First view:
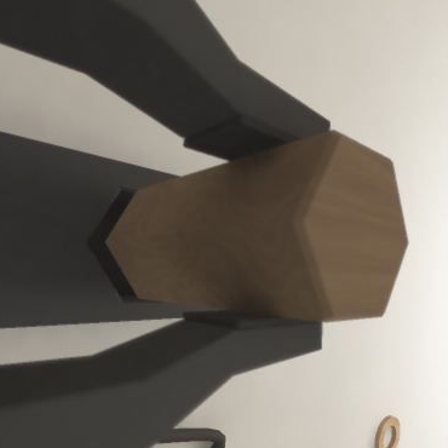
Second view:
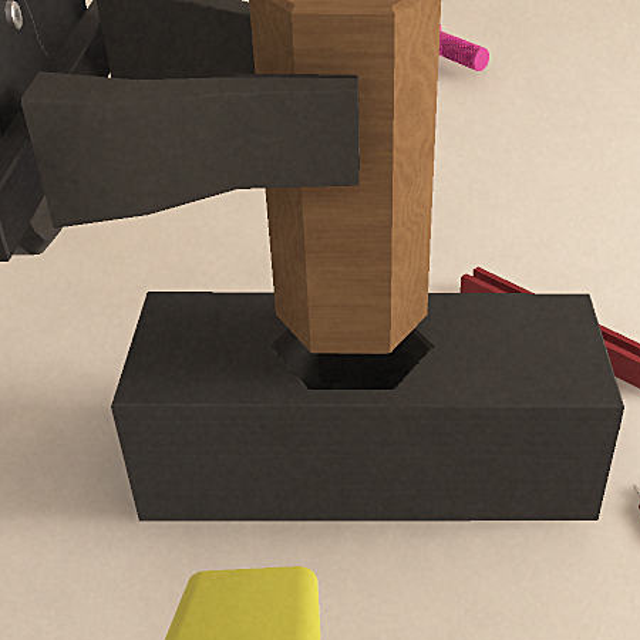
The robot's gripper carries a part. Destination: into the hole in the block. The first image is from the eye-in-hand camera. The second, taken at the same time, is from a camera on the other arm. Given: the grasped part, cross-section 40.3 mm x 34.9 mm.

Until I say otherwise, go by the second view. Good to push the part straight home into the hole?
Yes. It's lined up and straight, so guide it straight in.
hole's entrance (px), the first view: (153, 248)
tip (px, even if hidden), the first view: (165, 247)
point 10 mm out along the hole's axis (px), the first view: (166, 247)
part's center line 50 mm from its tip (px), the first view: (261, 241)
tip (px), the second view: (351, 318)
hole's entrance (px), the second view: (352, 346)
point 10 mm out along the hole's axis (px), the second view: (351, 314)
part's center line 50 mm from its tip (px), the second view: (348, 132)
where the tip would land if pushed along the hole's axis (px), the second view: (352, 346)
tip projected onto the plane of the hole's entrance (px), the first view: (153, 248)
